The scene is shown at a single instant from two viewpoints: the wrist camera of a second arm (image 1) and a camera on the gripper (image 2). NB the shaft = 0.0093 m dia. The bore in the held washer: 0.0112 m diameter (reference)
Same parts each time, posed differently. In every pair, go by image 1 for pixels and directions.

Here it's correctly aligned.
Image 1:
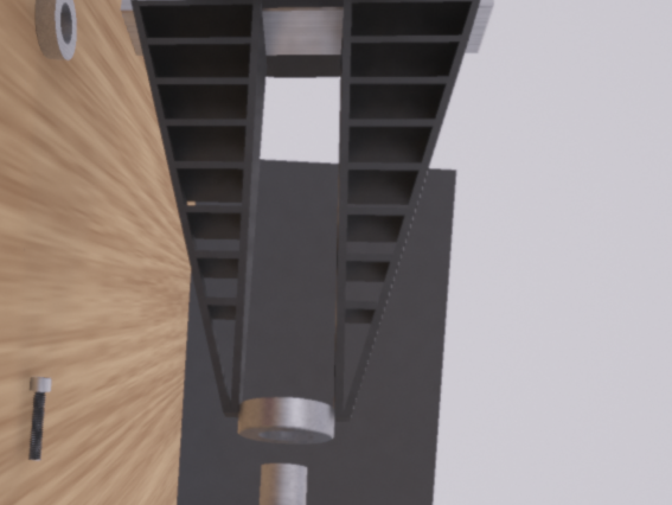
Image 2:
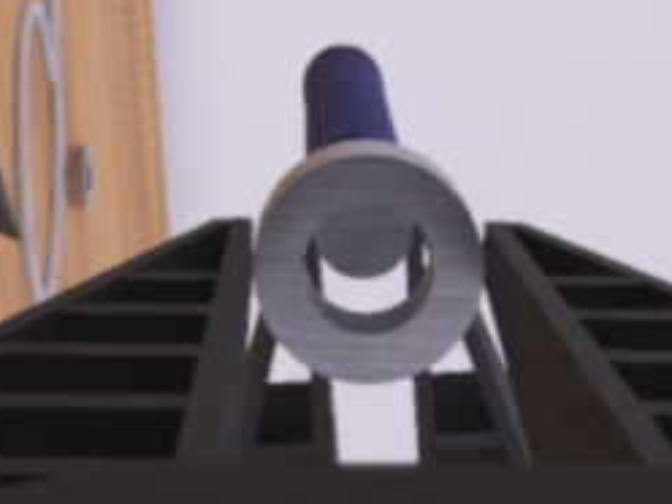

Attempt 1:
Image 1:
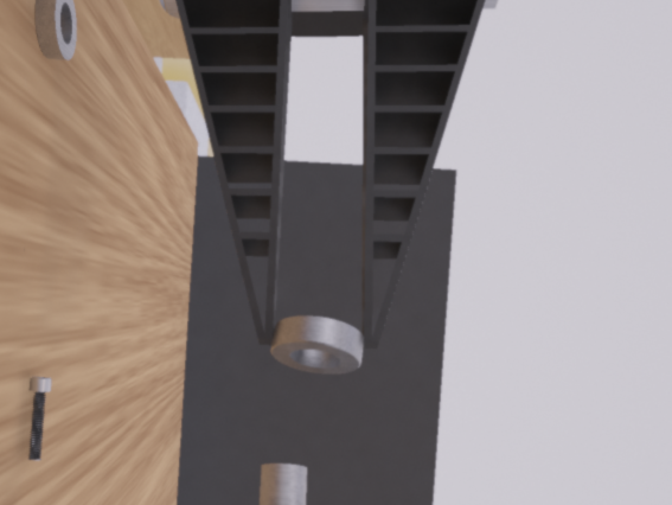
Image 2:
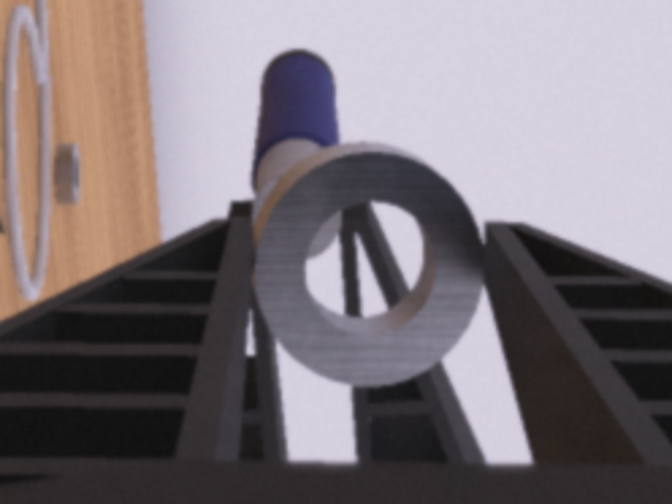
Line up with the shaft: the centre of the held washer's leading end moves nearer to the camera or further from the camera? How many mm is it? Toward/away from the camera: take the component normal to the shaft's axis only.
3.2 mm nearer

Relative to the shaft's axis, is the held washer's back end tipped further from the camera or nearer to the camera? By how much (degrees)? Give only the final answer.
3.5° further

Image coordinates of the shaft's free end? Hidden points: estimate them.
(284, 466)

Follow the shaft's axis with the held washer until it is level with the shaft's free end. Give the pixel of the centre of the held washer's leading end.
(311, 470)

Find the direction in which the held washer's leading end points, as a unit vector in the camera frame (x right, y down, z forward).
[-0.17, 0.91, -0.37]

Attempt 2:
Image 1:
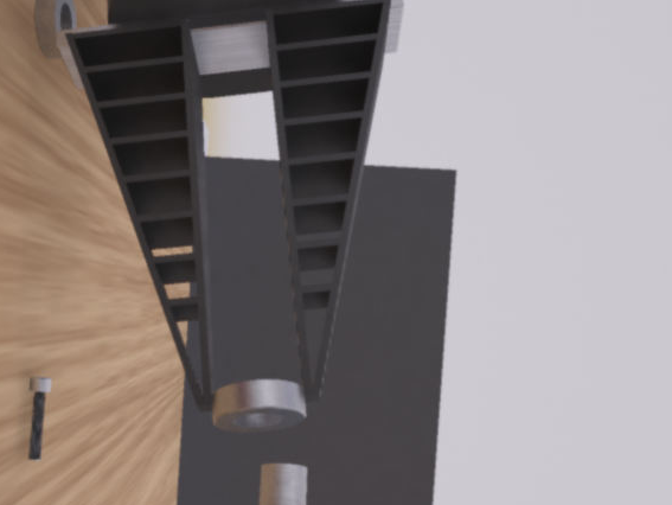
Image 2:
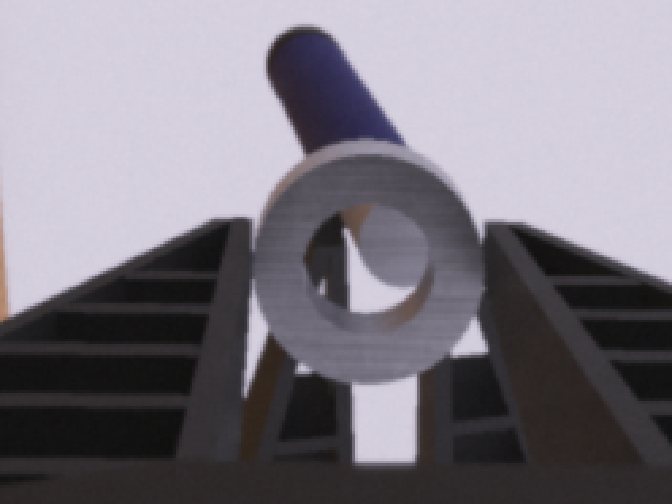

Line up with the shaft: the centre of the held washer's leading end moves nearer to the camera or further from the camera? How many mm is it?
3.1 mm nearer

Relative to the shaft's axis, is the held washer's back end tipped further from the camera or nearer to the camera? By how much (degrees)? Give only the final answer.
3.8° further

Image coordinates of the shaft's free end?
(284, 466)

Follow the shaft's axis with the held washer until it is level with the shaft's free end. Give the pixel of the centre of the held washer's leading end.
(257, 467)

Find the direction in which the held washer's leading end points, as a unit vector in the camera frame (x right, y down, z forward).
[0.07, 0.92, -0.39]

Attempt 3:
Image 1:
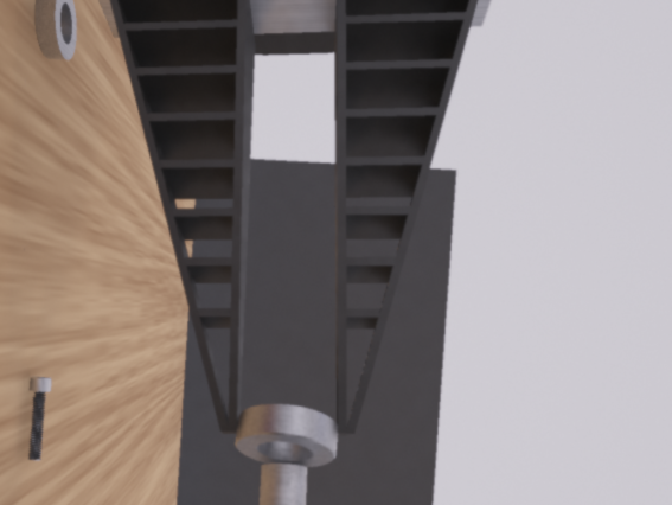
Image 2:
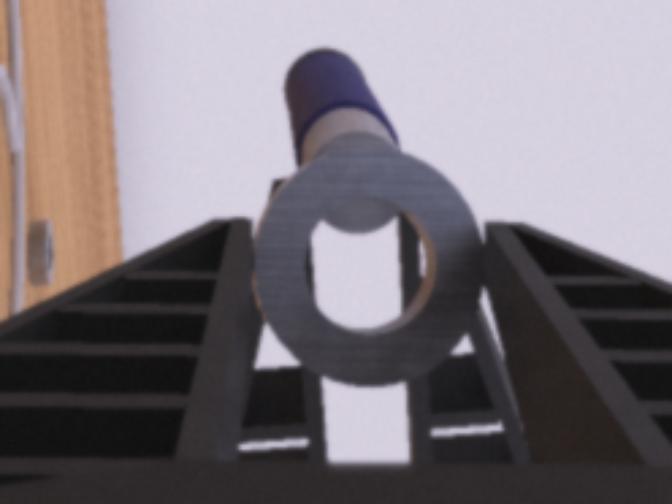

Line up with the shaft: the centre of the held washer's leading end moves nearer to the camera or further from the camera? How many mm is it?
6.6 mm further

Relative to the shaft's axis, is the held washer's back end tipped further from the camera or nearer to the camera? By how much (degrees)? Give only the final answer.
9.6° further

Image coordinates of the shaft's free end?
(284, 466)

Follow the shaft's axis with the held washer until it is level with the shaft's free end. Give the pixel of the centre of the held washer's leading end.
(284, 462)

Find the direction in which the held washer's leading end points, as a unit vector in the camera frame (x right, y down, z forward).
[-0.13, 0.87, -0.47]

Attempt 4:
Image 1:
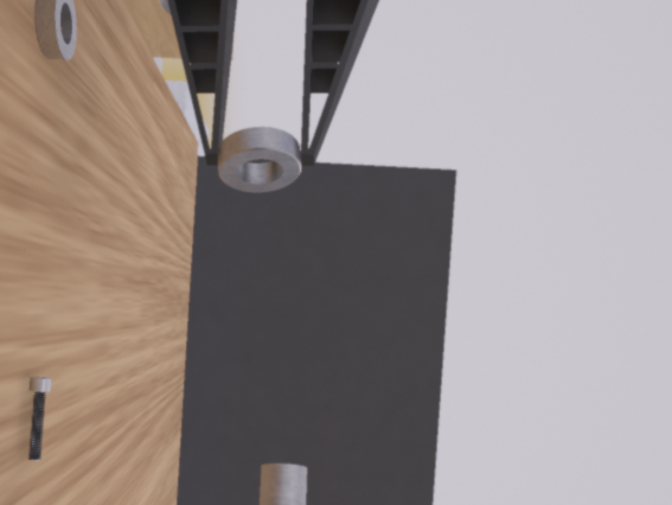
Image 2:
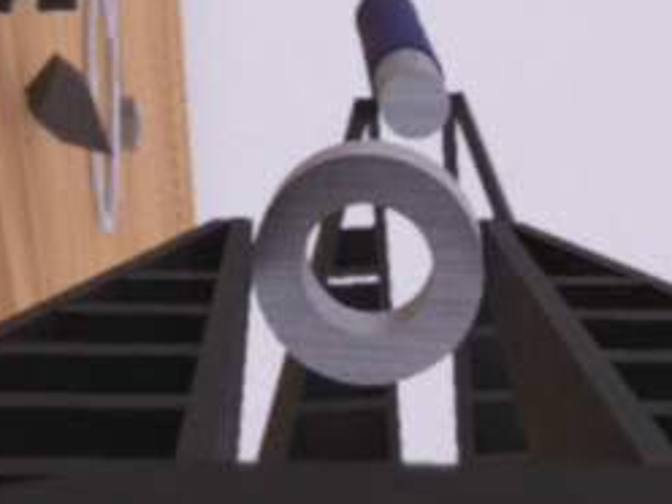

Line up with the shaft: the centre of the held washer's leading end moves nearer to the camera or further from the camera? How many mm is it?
2.3 mm nearer

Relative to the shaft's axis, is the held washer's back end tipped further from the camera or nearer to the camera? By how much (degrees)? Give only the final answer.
0.9° further

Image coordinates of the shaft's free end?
(284, 466)

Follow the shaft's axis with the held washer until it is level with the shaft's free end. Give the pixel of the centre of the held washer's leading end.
(241, 465)

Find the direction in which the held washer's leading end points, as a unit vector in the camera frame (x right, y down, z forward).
[0.03, 0.94, -0.34]

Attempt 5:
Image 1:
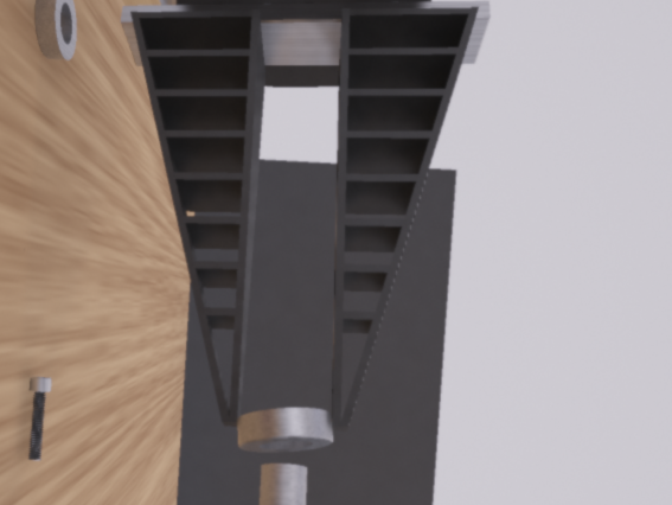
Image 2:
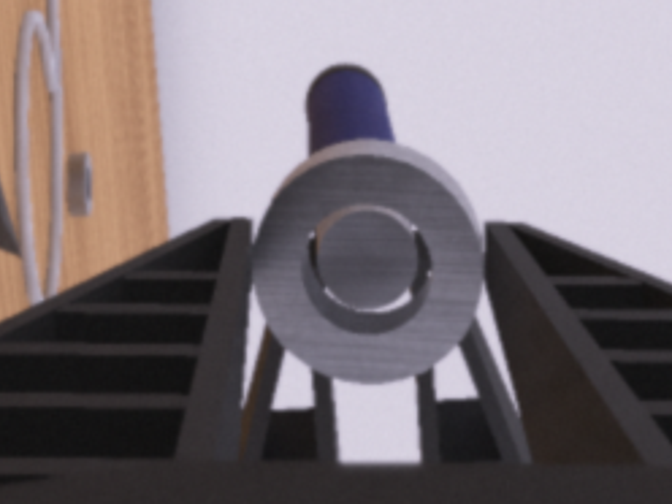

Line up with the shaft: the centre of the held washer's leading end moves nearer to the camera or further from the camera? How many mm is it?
2.4 mm nearer

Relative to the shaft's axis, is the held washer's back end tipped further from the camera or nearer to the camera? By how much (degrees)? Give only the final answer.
0.4° nearer

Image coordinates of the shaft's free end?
(284, 466)

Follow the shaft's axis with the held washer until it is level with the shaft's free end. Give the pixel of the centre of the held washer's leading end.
(284, 468)

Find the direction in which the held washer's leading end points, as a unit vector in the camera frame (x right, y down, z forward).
[0.05, 0.95, -0.32]
